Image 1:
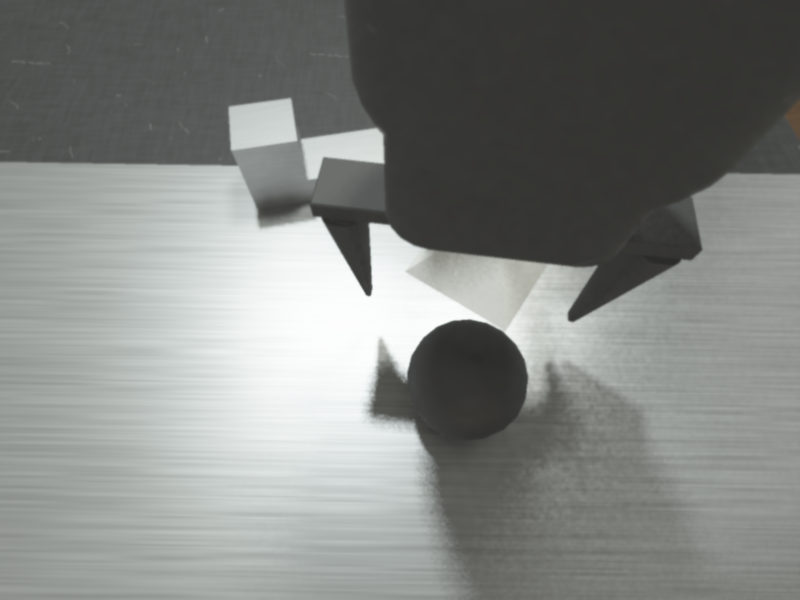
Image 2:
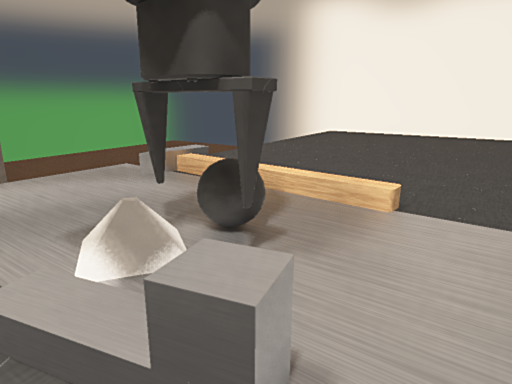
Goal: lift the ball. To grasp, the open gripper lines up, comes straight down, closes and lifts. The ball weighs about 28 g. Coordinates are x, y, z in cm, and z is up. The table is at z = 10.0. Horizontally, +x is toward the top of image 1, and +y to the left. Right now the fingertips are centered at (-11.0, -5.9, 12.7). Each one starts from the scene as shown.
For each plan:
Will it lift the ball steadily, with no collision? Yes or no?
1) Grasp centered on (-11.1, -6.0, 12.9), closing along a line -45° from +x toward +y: No
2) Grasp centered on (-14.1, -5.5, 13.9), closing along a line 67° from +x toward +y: No
